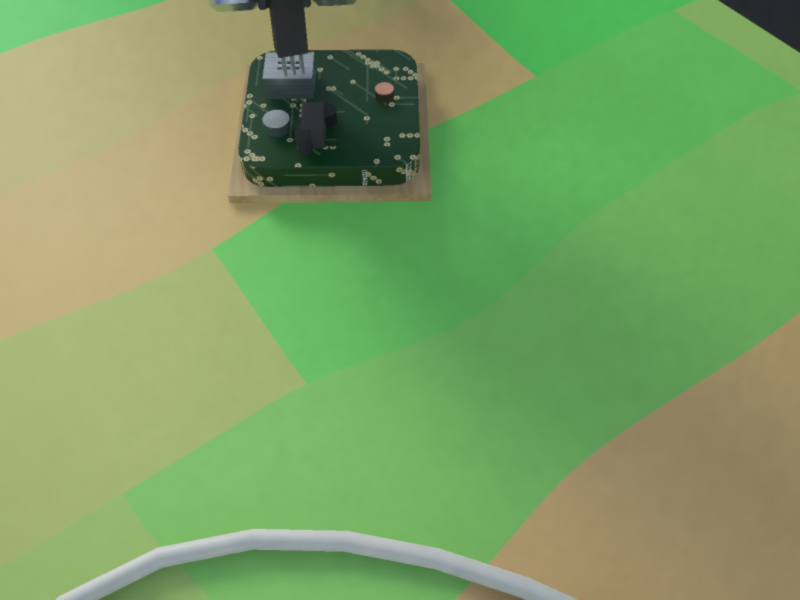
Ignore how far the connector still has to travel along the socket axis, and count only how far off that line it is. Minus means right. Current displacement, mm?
-1.2 mm
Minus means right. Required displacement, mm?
1.2 mm
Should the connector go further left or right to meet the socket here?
left
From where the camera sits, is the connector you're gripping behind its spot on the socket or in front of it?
In front
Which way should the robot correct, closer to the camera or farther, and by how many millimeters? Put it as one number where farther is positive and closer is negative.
+3.9 mm
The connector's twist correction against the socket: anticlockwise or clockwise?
The twist correction is clockwise.
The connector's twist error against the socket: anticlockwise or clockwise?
The twist error is anticlockwise.
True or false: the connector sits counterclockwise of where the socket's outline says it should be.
True.
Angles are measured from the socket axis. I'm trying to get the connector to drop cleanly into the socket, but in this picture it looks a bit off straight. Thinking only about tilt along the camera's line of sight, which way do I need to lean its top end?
Toward the camera
